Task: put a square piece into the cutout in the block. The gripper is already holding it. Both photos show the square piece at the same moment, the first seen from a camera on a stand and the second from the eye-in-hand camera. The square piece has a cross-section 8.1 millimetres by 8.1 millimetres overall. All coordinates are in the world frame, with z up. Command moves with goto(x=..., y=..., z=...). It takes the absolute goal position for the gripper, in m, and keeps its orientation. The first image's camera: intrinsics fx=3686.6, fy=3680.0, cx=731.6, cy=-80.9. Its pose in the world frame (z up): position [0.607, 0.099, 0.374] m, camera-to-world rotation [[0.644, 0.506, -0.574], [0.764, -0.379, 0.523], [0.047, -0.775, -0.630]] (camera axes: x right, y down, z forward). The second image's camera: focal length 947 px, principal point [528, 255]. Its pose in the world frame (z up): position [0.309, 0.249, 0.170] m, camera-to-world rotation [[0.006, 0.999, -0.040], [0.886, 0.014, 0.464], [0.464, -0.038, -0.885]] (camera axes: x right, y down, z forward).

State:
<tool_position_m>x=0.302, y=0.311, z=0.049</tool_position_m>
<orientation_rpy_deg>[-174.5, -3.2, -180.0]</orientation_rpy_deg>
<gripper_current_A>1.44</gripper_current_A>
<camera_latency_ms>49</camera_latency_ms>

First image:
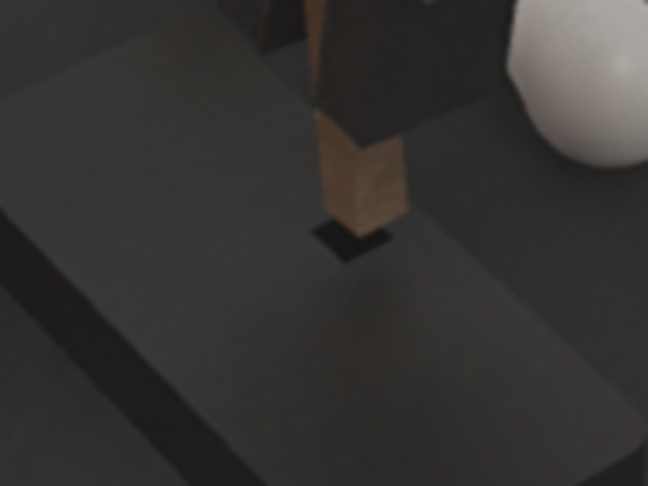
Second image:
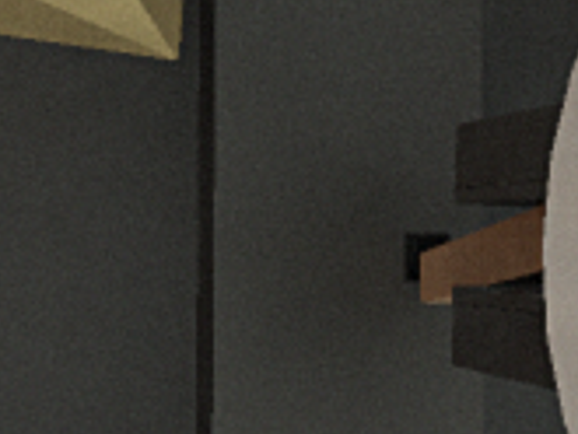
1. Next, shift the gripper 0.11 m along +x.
goto(x=0.412, y=0.311, z=0.049)
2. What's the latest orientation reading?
[-174.5, -3.2, -180.0]
